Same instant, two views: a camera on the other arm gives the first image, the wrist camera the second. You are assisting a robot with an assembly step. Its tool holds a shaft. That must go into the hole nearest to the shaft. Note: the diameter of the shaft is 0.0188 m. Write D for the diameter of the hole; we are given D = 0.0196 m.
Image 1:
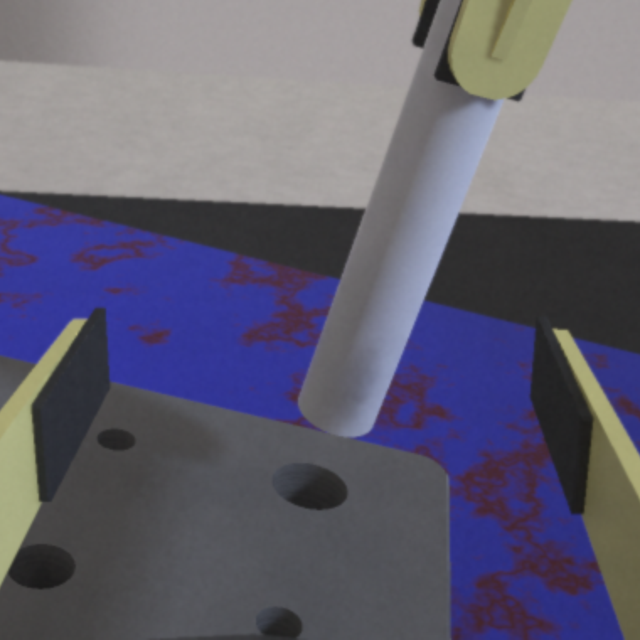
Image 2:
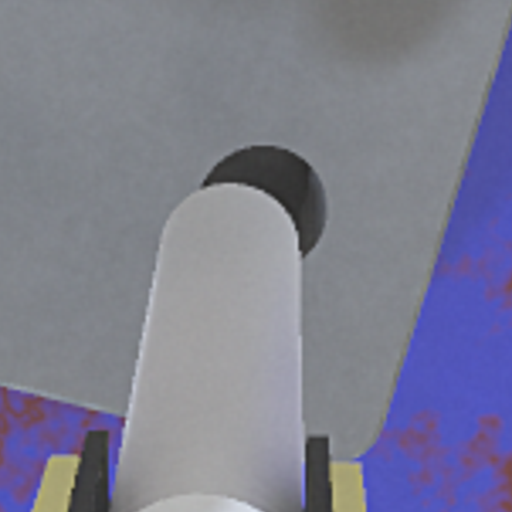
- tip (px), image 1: (336, 410)
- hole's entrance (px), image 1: (310, 485)
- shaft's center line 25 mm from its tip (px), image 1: (368, 323)
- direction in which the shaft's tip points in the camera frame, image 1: [-0.30, 0.86, 0.41]
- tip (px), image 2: (229, 250)
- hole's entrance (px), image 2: (262, 210)
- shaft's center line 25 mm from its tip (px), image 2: (224, 310)
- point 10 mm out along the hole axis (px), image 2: (269, 224)
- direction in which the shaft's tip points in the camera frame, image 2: [0.02, -0.30, 0.95]
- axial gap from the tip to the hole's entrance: 26.4 mm
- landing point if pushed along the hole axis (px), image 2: (213, 210)
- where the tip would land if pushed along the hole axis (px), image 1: (314, 503)
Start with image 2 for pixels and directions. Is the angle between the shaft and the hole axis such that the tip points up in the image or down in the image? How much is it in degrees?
4° up
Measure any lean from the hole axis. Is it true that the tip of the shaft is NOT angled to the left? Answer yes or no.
yes
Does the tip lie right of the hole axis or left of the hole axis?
left
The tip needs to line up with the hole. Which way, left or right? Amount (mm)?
7.2 mm right
